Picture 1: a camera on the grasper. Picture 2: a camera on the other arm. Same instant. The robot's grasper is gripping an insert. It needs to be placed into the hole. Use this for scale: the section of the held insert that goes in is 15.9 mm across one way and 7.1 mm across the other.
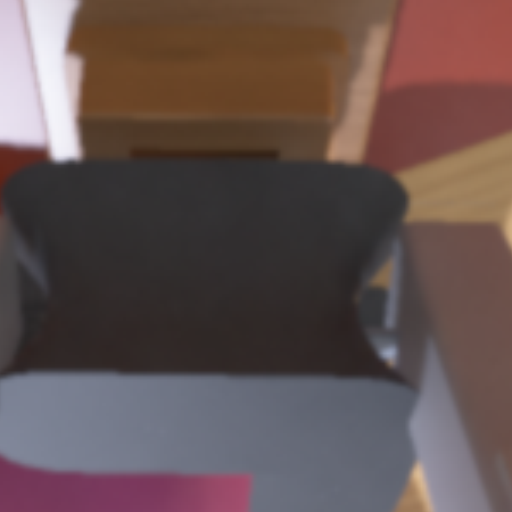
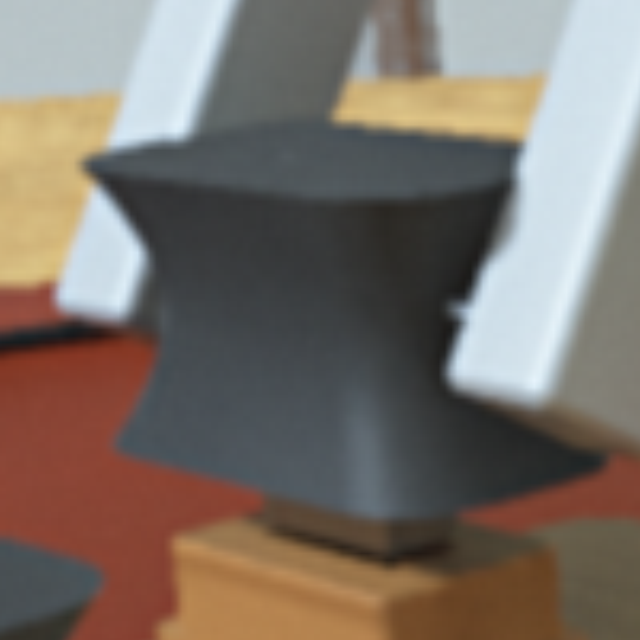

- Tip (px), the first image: (203, 176)
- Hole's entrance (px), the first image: (204, 170)
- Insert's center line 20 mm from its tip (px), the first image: (201, 335)
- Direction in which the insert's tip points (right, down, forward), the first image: [0.02, -0.86, 0.51]
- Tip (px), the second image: (359, 529)
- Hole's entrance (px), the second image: (361, 539)
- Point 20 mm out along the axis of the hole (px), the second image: (339, 297)
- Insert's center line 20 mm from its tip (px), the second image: (337, 286)
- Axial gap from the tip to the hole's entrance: 0.0009 m
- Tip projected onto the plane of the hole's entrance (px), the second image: (360, 539)
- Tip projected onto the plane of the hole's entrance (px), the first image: (204, 170)
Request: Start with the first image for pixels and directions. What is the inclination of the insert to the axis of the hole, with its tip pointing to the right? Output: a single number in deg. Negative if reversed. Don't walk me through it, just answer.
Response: 0
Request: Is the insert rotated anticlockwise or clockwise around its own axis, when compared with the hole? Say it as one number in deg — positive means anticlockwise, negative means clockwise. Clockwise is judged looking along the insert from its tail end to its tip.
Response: 0
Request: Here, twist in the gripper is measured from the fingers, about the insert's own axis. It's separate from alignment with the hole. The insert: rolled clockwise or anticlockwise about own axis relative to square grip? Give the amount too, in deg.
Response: 0 degrees
